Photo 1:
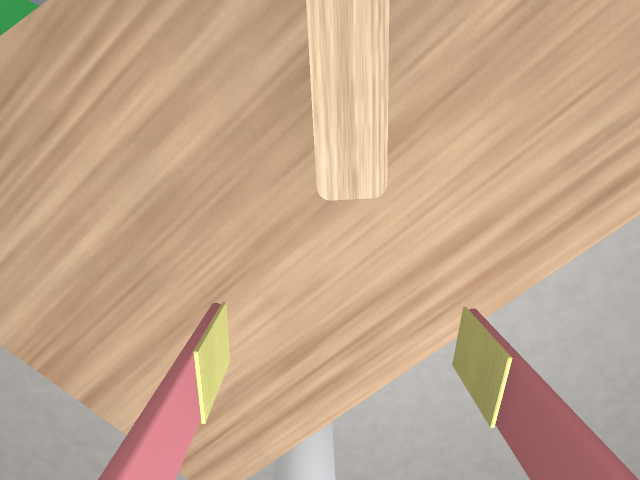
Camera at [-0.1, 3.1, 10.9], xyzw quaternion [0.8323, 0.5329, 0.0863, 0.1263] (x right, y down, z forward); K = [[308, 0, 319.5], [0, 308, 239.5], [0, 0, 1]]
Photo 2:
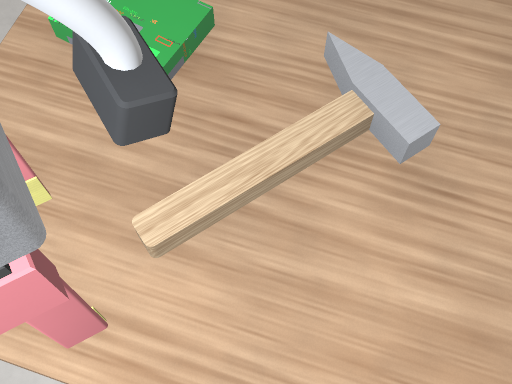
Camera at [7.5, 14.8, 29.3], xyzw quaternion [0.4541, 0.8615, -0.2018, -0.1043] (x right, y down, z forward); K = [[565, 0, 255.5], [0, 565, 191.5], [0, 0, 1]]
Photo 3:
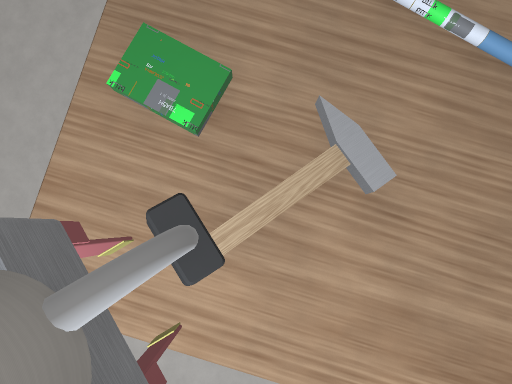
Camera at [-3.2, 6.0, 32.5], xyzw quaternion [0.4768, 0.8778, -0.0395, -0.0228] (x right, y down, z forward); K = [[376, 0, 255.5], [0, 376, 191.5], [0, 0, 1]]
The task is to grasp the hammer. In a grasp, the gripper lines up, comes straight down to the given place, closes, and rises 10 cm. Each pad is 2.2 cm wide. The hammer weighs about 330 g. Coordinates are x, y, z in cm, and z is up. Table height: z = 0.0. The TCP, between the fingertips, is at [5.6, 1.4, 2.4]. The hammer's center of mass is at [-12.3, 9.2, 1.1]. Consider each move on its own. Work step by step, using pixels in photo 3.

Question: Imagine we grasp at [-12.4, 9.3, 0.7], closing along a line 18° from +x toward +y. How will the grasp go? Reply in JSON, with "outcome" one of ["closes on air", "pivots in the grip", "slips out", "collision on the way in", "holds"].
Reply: Open fingertips: [336, 198] and [356, 116]
Their height above the table: 0.7 cm
Way in: clear.
The fingers overlap it by 1.6 cm from their tips.
Width at the pads: 5.2 cm
Once gripped, the pads press on it about 35° from head-on.
Weight: about 330 g
Center of mass: [346, 156], 0.4 cm horizontally from the middle of where it's gripped
The pads can hold that.
Answer: {"outcome": "holds"}

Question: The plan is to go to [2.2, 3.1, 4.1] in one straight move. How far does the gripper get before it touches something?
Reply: Path of the gripper's tip: [145, 288] to [183, 264]
Height above the table: 2.4 cm to 4.1 cm
Nothing is in the way.
Answer: All the way

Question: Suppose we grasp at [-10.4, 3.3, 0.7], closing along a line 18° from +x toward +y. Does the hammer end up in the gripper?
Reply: Open fingertips: [263, 178] and [284, 98]
Their height above the table: 0.7 cm
Way in: clear.
Between the pads: nothing. They close 0.5 cm to the side of it.
Answer: No
